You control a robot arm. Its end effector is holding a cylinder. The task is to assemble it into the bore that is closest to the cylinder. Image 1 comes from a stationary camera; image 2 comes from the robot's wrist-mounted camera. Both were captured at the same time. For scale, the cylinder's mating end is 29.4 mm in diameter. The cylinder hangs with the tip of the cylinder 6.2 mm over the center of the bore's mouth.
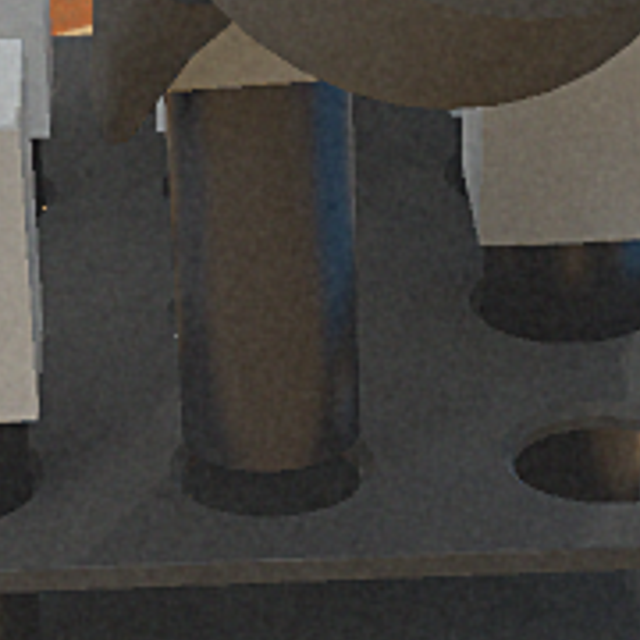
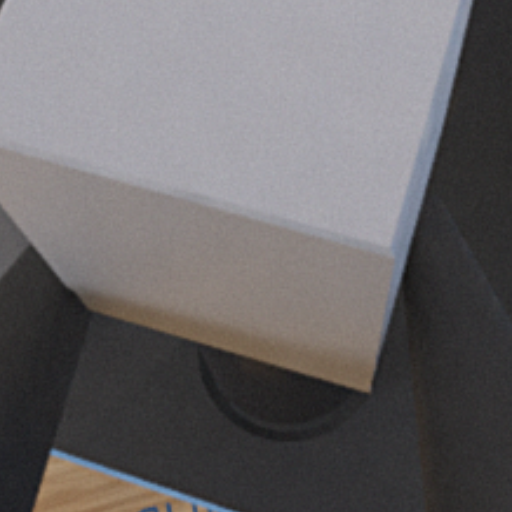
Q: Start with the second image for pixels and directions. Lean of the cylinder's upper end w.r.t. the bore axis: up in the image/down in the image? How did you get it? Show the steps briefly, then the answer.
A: Tip at (288, 340)
50 mm back along its center line: (276, 255)
If it were straight, that would be at (272, 281)
The difference has a component of 26.2 px up in the image
At about 7.25 px/mm, that's 26.2 / 7.25 = 3.6 mm
Its upper end leans asin(3.6 / 50) = 4° that way, so its tip points down in the image
Final answer: up
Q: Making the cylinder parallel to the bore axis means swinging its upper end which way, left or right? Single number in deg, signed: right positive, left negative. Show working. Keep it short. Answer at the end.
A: Tip at (288, 340)
50 mm back along its center line: (276, 255)
If it were straight, that would be at (272, 281)
The difference has a component of 2.8 px right
At about 7.36 px/mm, that's 2.8 / 7.36 = 0.4 mm
Its upper end leans asin(0.4 / 50) = 0° that way
Final answer: 0
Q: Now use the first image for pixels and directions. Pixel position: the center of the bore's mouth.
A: (271, 464)
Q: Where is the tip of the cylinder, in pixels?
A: (271, 431)
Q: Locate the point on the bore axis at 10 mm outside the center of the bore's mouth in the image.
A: (270, 411)
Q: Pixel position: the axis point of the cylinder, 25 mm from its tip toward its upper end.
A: (265, 292)
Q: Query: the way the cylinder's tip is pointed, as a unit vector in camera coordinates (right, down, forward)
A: [0.09, 0.88, 0.47]
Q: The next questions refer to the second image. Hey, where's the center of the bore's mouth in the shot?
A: (289, 345)
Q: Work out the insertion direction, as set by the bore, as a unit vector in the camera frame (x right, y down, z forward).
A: [0.01, 0.35, 0.94]
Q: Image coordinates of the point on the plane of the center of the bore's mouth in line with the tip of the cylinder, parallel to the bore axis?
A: (289, 345)
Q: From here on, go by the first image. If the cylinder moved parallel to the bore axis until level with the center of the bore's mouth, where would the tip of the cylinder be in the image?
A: (271, 464)
